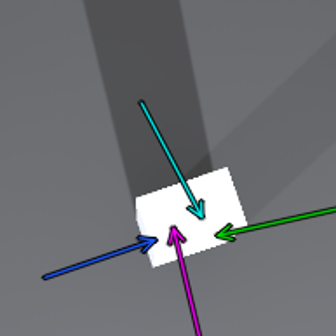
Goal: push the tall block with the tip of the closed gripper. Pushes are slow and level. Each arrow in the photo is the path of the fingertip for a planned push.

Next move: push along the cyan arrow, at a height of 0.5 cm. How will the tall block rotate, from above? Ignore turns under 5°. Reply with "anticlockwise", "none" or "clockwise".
clockwise
